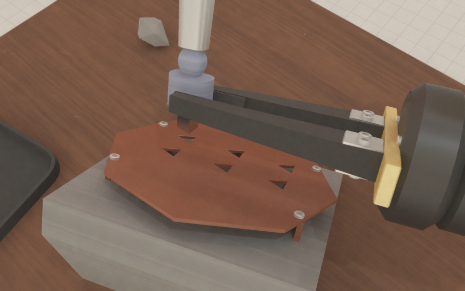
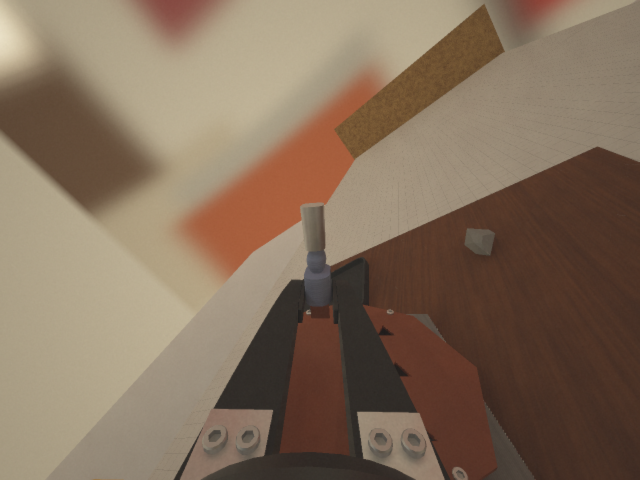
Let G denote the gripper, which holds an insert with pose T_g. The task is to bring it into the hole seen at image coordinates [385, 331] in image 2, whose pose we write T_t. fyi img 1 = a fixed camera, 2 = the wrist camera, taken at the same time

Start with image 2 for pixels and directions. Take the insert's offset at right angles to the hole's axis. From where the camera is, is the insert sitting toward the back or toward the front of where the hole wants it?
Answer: front
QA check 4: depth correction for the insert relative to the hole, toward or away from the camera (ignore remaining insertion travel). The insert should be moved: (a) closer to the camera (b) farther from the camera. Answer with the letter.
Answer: b
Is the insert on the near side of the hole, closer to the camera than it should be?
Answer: Yes
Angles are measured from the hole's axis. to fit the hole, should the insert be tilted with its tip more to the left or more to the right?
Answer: left
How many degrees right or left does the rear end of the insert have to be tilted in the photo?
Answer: 4° right.
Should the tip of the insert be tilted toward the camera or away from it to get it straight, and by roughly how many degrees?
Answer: Away from the camera, 3°
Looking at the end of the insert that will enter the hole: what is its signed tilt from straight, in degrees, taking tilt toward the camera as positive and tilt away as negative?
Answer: 3°
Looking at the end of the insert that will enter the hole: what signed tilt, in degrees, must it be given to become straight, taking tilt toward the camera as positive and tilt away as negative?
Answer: -3°
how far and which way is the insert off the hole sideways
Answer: 41.2 mm left
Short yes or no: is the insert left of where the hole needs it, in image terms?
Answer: Yes
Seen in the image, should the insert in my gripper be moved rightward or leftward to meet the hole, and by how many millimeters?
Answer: Rightward, 41.2 mm
